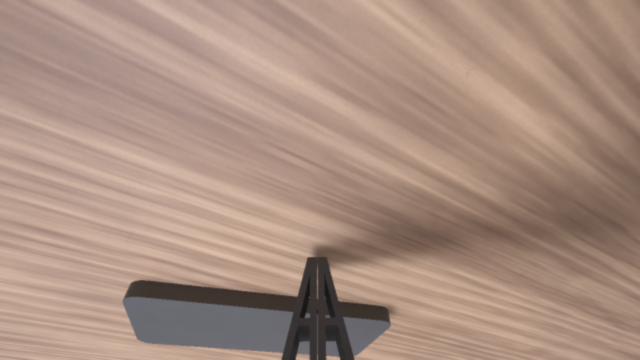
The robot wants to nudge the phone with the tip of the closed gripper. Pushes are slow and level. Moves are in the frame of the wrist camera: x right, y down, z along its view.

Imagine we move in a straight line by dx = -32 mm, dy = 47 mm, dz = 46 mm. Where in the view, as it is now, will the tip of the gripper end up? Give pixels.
[263, 324]

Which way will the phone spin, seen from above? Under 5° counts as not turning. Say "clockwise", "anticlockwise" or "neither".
neither
